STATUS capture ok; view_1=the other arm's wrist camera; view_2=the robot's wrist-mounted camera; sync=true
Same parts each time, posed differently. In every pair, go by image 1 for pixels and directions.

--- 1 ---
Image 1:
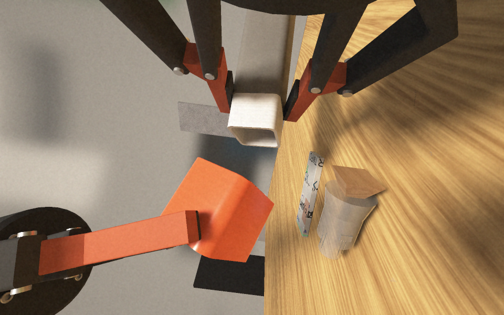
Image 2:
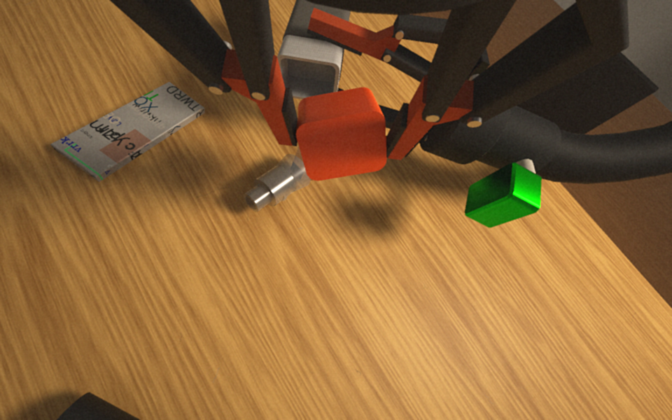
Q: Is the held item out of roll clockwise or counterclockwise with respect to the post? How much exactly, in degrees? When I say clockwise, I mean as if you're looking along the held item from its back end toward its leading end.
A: Counterclockwise, 15.0°
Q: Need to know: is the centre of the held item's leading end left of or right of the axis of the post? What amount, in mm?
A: Left, 6.5 mm
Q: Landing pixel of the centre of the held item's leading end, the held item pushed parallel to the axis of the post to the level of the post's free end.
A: (247, 124)
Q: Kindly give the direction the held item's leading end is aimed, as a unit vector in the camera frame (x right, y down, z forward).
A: [0.47, -0.84, 0.25]

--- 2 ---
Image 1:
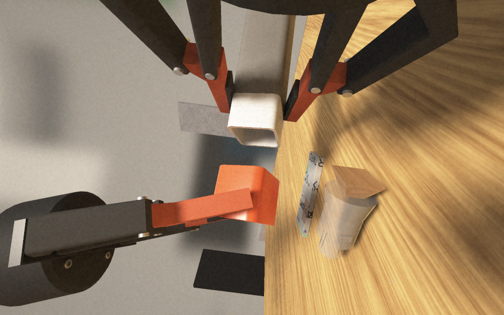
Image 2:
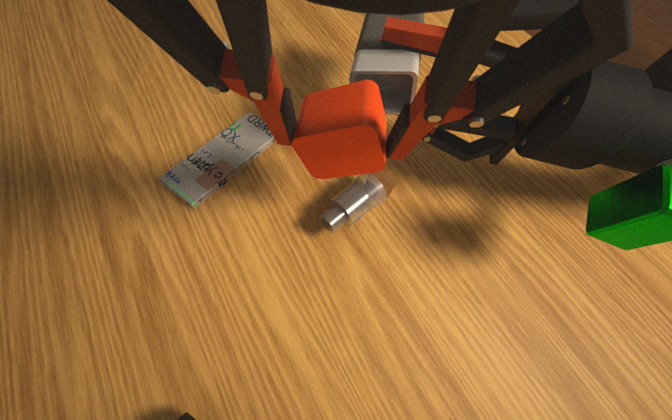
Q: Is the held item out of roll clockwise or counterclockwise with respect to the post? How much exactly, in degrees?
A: Counterclockwise, 12.3°
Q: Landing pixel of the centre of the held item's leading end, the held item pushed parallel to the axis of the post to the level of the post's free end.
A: (255, 145)
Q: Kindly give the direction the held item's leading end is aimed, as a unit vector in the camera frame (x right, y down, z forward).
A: [0.16, -0.94, 0.30]

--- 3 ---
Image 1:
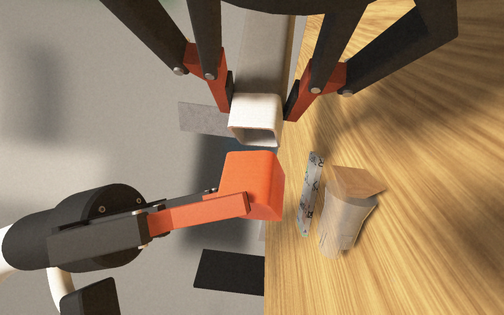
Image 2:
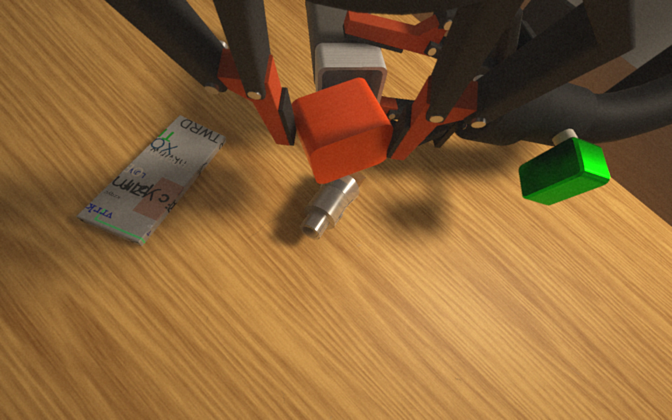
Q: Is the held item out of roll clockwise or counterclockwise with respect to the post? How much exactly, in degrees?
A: Counterclockwise, 9.3°
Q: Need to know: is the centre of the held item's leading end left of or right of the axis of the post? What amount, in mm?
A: Right, 3.7 mm
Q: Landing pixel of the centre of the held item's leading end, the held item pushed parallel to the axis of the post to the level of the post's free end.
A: (260, 144)
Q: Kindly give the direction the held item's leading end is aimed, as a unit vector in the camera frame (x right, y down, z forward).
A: [0.15, -0.88, 0.45]
